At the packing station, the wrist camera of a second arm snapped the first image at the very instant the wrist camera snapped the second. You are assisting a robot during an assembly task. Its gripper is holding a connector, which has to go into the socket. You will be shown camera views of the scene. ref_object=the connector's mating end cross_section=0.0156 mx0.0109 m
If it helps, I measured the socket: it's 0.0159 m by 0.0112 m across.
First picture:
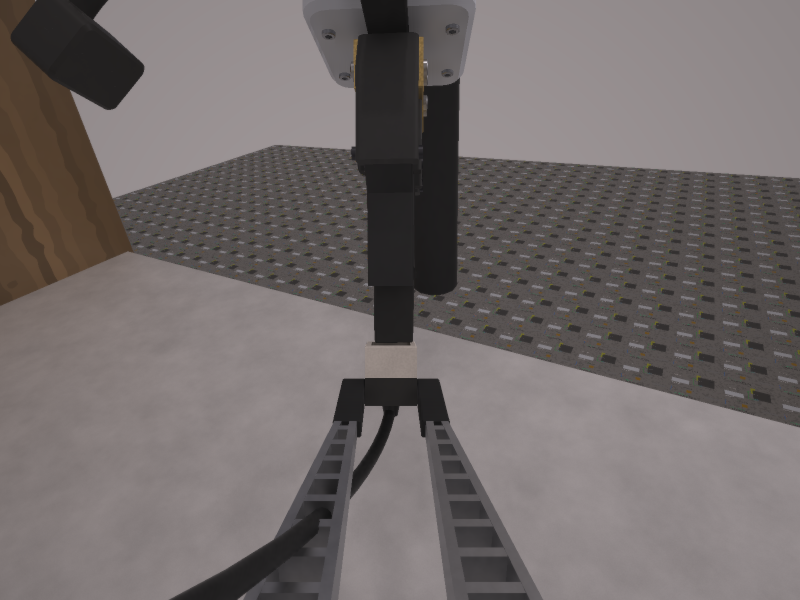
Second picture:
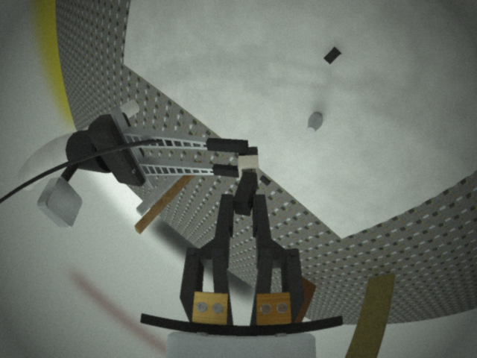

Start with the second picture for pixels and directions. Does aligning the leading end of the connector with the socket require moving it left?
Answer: yes
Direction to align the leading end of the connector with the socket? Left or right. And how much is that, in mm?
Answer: left, 1.3 mm
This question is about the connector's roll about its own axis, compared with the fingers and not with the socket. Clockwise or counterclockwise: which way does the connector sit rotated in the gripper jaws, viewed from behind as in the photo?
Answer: Counterclockwise
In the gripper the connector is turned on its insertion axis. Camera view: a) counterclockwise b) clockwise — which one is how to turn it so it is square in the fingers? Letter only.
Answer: b
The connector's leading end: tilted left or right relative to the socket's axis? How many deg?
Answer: right, 15 degrees
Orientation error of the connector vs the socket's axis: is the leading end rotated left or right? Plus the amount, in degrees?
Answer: right, 15 degrees
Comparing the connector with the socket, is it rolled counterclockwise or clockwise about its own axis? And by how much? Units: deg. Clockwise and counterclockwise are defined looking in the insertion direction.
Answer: counterclockwise, 3 degrees
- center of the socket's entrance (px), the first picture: (390, 343)
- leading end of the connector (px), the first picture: (393, 338)
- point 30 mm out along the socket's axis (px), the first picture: (390, 270)
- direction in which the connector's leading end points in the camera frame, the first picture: [0.00, 0.95, 0.31]
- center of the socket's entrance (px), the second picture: (249, 175)
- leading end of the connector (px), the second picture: (250, 178)
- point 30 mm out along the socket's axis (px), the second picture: (249, 207)
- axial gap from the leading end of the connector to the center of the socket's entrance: 2.2 mm
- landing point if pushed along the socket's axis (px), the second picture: (250, 176)
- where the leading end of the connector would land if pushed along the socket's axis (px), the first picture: (393, 343)
